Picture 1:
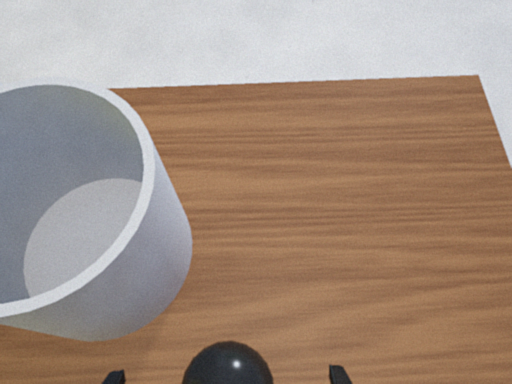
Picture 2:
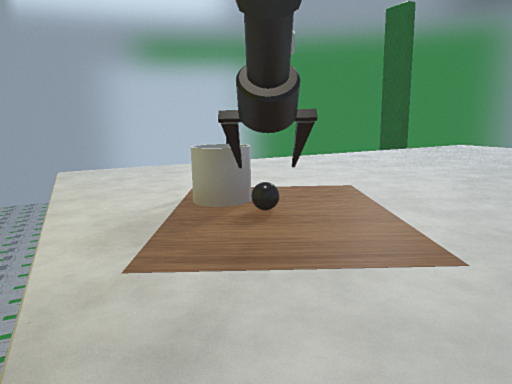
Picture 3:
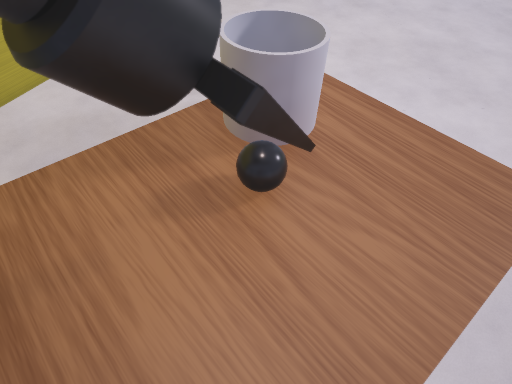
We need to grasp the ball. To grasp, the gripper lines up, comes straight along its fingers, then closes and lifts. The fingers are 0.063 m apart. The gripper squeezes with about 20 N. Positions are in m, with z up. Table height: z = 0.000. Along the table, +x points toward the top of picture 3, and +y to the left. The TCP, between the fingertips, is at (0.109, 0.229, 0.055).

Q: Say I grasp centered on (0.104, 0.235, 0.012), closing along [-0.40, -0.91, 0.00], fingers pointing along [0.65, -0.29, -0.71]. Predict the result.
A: It's held firmly, and lifts cleanly.

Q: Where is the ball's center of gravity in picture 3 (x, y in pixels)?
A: (261, 166)
